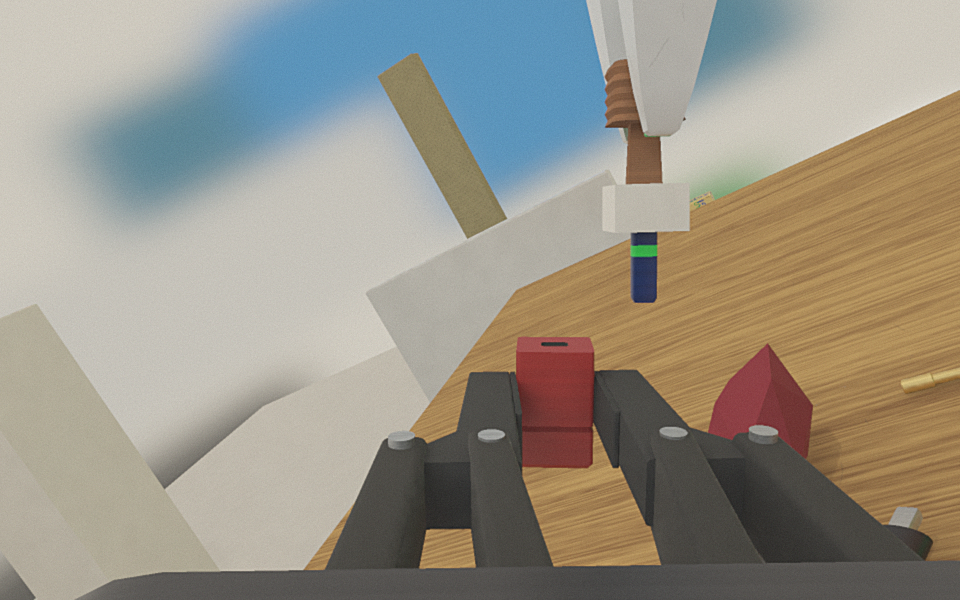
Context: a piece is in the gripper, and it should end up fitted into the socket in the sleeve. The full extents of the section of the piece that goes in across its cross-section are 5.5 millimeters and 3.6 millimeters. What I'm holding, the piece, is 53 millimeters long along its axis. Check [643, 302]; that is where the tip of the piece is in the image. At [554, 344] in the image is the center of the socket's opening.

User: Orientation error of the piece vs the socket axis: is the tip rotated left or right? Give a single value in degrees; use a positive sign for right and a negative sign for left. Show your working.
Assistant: Tip at [643, 302]
30 mm back along its center line: [643, 168]
If it were straight, that would be at [647, 168]
The difference has a component of 3.1 px left
At about 4.61 px/mm, that's 3.1 / 4.61 = 0.7 mm
Its tail end leans asin(0.7 / 30) = 1° that way, so its tip points right
So: 1
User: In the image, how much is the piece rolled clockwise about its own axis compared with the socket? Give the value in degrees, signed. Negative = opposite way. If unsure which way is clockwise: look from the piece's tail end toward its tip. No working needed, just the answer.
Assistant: -5
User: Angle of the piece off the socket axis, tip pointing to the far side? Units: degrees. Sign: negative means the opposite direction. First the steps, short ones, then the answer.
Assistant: If it were straight, the piece would be seen about 80° from end-on
It's seen about 82° from end-on
Its tail end leans 82 - 80 = 2° to the far side, so its tip points to the near side
So: -2
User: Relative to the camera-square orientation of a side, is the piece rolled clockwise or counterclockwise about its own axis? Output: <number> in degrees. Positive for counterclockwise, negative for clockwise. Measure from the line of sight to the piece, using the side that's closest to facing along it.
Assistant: 13
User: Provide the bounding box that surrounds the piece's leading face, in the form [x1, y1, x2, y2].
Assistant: [632, 301, 654, 303]
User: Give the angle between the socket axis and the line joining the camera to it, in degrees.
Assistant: 77
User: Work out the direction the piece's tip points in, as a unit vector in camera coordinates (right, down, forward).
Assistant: [0.03, 0.99, 0.13]
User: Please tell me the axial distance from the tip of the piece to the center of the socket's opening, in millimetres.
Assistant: 9.9
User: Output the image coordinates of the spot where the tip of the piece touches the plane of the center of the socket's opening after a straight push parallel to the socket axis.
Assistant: [642, 344]
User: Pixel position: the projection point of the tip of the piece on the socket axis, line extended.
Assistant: [554, 302]
